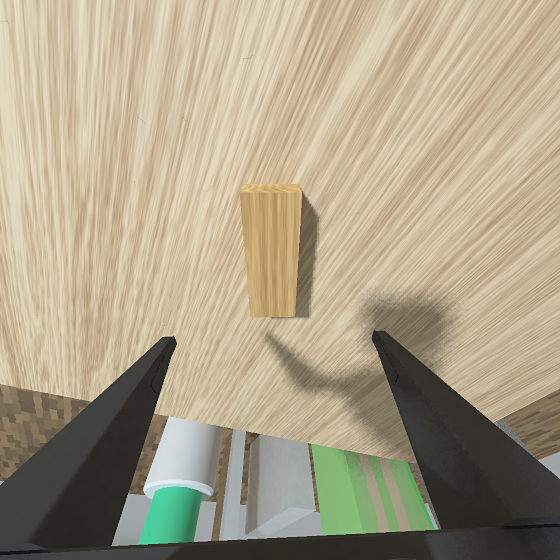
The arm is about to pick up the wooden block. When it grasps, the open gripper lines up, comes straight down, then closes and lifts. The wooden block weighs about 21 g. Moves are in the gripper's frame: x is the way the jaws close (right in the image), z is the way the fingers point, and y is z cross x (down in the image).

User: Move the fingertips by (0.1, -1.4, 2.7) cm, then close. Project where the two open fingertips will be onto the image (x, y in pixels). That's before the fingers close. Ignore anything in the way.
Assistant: (189, 275) and (359, 272)

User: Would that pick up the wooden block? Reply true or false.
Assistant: false

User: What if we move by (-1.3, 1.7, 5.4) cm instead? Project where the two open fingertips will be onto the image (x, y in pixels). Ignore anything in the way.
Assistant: (190, 294) and (316, 291)

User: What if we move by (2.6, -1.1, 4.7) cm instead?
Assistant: (247, 259) and (391, 256)
